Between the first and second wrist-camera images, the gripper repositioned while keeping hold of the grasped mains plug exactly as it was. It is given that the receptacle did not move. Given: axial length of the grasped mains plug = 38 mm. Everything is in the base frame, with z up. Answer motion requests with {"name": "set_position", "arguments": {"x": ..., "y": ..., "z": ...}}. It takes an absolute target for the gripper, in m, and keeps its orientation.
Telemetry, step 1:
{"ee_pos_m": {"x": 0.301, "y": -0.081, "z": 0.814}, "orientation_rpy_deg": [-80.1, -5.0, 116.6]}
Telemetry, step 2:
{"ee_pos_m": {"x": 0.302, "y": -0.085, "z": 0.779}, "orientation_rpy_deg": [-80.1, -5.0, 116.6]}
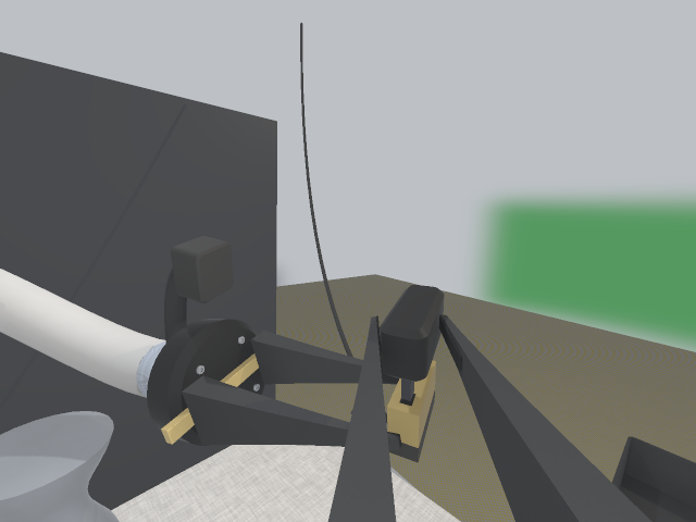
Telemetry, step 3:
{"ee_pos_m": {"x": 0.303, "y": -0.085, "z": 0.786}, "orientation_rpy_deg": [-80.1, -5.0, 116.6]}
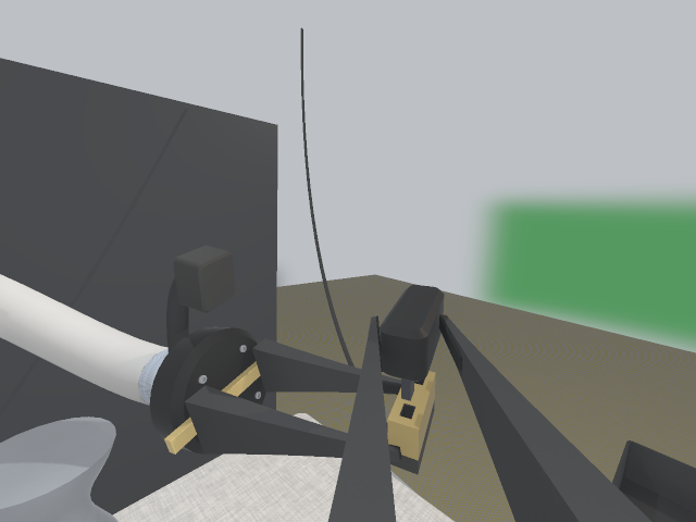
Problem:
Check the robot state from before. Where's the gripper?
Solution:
{"x": 0.303, "y": -0.085, "z": 0.786}
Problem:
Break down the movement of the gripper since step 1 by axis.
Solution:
{"x": 0.002, "y": -0.004, "z": -0.028}
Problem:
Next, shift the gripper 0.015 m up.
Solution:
{"name": "set_position", "arguments": {"x": 0.303, "y": -0.085, "z": 0.801}}
